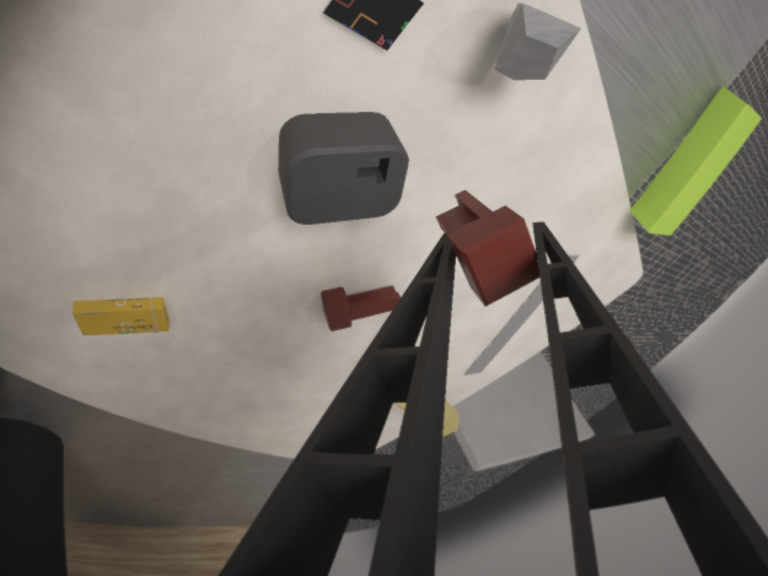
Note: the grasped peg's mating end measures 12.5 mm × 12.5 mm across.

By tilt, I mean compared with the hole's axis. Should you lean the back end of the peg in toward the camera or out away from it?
away

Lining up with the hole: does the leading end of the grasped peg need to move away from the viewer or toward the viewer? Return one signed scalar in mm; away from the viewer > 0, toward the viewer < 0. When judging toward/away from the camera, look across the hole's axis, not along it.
6.2

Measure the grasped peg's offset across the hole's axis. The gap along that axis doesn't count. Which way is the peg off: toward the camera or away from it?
Toward the camera, 6.2 mm.

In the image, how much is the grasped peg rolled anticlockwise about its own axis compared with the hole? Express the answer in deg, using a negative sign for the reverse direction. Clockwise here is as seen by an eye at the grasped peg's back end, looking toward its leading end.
26

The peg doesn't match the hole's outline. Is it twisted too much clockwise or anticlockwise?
anticlockwise
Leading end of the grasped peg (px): (454, 213)
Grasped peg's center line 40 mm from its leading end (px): (499, 258)
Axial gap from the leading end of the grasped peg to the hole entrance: 43.7 mm
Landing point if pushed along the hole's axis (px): (409, 138)
